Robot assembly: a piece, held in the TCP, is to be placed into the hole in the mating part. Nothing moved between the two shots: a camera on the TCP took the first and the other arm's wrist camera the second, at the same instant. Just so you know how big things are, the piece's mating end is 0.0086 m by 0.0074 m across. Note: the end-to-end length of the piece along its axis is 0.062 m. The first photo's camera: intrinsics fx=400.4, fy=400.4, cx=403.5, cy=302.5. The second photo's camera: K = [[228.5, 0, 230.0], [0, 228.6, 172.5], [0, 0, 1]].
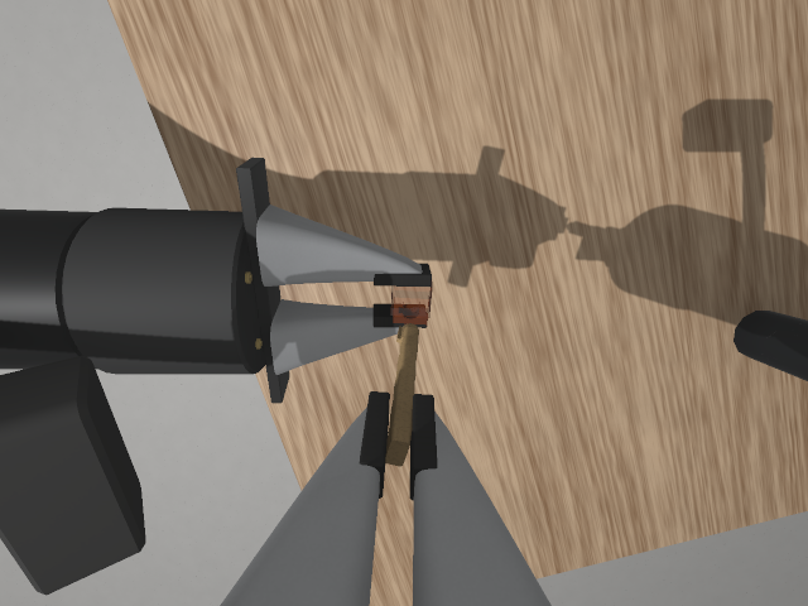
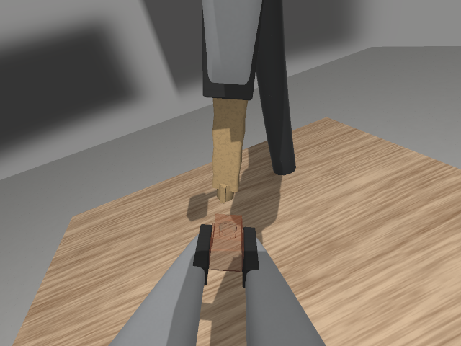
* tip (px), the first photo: (410, 330)
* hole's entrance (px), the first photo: (410, 311)
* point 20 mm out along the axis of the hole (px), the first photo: (410, 335)
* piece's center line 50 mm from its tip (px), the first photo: (400, 420)
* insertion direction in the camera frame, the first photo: [0.03, -0.50, 0.87]
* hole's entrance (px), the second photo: (228, 226)
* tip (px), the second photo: (225, 195)
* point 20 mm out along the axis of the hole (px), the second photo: (230, 194)
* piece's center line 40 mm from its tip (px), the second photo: (230, 106)
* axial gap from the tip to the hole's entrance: 19 mm
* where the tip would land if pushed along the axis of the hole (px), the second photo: (223, 226)
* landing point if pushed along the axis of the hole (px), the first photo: (410, 307)

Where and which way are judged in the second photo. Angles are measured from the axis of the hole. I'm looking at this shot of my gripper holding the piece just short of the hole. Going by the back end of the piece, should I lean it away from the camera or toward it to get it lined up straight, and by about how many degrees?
Away from the camera, 3°

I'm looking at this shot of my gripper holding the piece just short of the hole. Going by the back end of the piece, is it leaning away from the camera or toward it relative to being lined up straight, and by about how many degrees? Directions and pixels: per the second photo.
Toward the camera, 3°

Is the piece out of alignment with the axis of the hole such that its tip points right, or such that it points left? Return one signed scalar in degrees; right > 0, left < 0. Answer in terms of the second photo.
0

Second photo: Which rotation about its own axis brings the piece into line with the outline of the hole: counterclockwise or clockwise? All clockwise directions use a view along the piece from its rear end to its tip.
counterclockwise

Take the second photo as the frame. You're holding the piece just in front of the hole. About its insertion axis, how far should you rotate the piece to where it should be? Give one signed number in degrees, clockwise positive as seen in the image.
-10°

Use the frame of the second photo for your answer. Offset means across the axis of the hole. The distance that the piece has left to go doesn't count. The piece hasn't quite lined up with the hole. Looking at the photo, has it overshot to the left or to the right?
It has overshot to the left.

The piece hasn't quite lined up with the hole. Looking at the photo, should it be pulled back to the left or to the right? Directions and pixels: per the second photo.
It should be pulled back to the right.

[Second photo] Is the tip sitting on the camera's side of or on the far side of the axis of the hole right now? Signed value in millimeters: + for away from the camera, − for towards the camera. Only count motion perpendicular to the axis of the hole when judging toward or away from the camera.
0
